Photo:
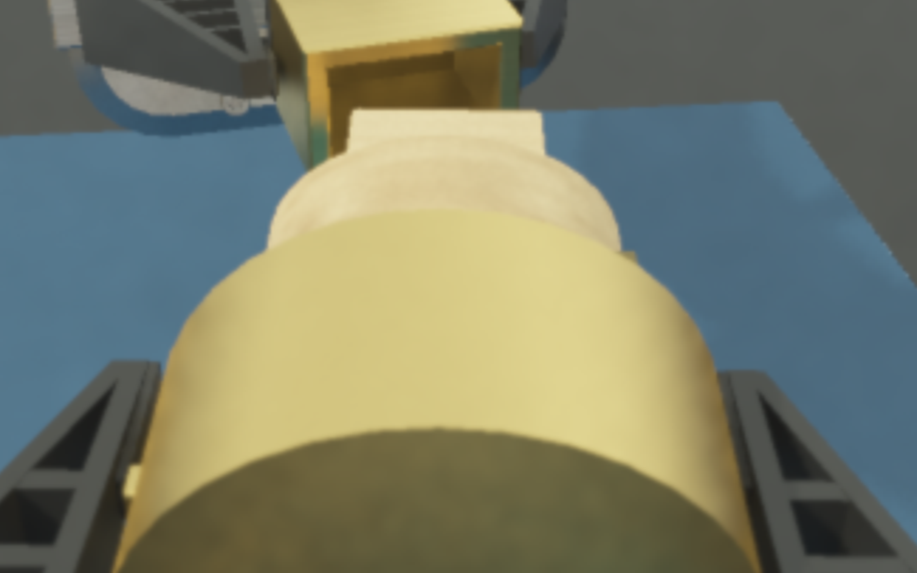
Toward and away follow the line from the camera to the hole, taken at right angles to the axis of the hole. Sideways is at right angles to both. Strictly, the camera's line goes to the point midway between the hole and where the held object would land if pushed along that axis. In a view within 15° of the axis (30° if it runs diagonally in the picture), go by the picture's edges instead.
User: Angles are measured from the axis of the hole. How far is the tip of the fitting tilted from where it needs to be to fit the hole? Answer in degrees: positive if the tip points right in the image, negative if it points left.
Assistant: +16°
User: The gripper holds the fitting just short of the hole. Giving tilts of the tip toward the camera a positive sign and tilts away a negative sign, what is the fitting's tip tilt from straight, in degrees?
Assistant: -8°
